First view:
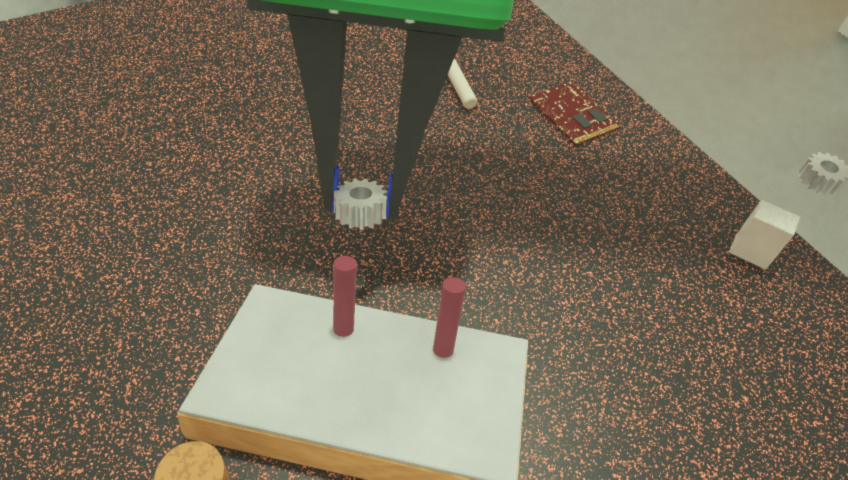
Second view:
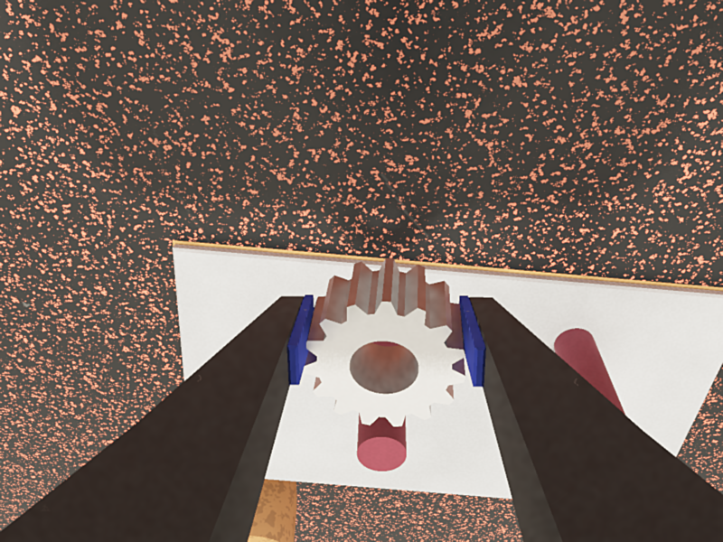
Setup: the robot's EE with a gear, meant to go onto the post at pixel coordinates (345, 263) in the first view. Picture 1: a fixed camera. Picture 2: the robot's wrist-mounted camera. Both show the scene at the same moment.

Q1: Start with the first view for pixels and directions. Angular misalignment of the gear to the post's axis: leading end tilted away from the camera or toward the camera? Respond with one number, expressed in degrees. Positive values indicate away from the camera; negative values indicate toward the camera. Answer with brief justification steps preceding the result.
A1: Leading end at (360,213)
10 mm back along its center line: (360,198)
If it were straight, that would be at (361,198)
The difference has a component of 0.1 px away from the camera
At about 1.09 px/mm, that's 0.1 / 1.09 = 0.1 mm
Its rear end leans asin(0.1 / 10) = 1° that way, so its leading end points toward the camera
Answer: -1
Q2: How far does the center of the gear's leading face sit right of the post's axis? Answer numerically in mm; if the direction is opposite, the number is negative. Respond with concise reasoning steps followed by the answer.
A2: Leading end at (360,213), post at (345,263)
Gap along the axis ≈ 2.4 mm
Pushed straight on, it lands at (360,217)
Its miss has a component of 13.8 px right
Scale that way ≈ 1.96 px/mm
Offset = 13.8 / 1.96 = 7.0 mm
Answer: 7.0
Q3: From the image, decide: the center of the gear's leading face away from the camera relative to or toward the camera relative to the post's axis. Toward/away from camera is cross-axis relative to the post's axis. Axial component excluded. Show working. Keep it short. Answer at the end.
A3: The first view: leading end at (360,213), post at (345,263)
The second view: leading end at (387,321), post at (381,454)
Let g be the gap along the axis, d the offset away from the first view's camera, and s the offset to the right in the first view
s ≈ 7.0 mm
In the first view it looks 26.7 mm out along the axis: 0.76 g + 0.65 d - 0.01 s = 26.7
In the second view it looks -24.1 mm out along the axis: 0.75 g - 0.66 d - 0.11 s = -24.1
Solving: g = 2.5 mm, d = 38.2 mm
Answer: away
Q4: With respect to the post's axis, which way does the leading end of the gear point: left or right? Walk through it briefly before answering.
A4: Leading end at (360,213)
10 mm back along its center line: (360,198)
If it were straight, that would be at (361,198)
The difference has a component of 0.8 px left
At about 1.91 px/mm, that's 0.8 / 1.91 = 0.4 mm
Its rear end leans asin(0.4 / 10) = 2° that way, so its leading end points right
Answer: right
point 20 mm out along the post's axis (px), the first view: (346,231)
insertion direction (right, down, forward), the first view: [-0.10, 0.78, 0.62]
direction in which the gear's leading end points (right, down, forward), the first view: [-0.05, 0.79, 0.61]
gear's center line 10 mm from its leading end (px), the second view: (384,356)
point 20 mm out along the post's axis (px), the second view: (380,533)
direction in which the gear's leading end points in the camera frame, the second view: [0.08, -0.54, 0.84]
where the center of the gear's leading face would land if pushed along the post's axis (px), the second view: (387,314)
